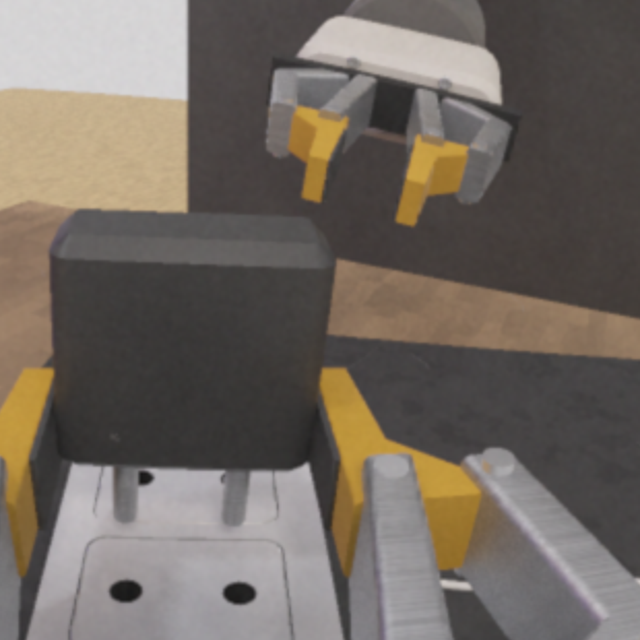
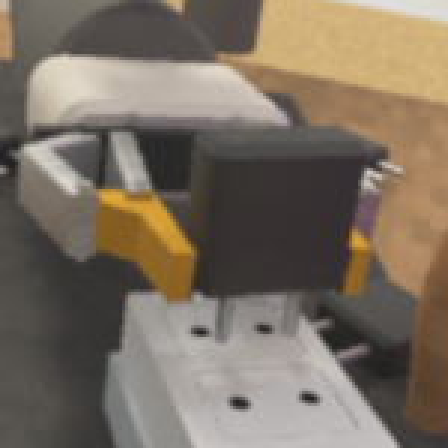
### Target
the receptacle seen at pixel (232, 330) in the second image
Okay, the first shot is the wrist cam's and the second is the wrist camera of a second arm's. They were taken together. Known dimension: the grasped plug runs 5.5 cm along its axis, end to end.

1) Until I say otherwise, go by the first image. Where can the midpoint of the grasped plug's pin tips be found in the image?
(179, 519)
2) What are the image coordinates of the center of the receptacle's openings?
(182, 592)
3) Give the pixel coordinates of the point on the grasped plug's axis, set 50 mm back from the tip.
(192, 256)
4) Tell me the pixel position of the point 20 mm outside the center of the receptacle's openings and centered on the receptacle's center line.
(182, 501)
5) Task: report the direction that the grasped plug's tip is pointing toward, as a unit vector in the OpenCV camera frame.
[-0.04, 0.93, 0.37]
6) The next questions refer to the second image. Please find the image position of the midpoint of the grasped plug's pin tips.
(255, 337)
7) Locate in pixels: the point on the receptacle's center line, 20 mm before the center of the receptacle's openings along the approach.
(244, 266)
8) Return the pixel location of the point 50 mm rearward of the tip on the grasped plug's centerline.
(280, 154)
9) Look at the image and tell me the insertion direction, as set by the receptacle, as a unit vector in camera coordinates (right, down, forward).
[-0.15, 0.85, 0.51]
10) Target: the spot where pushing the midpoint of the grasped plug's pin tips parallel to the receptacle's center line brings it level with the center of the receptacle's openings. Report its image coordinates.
(251, 355)
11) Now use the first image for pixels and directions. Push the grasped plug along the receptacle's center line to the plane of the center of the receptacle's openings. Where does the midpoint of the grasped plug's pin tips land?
(179, 543)
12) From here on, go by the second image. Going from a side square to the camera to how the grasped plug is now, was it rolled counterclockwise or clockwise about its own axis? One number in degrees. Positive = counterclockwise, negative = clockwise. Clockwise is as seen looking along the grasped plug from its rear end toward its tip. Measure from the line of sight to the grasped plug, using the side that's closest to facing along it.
+26
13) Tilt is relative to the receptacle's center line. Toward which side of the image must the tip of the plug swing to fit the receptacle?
Left
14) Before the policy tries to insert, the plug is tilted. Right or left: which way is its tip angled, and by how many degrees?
Right, 3 degrees
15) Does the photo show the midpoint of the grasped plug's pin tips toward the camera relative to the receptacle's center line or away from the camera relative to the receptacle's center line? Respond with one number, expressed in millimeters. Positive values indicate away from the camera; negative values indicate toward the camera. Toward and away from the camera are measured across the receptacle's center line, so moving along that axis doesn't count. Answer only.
-11.2
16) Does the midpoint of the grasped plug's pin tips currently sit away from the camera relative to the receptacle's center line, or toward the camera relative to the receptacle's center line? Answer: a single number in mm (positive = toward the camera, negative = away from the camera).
+11.2
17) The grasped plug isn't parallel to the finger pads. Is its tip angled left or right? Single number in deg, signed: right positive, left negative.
+2
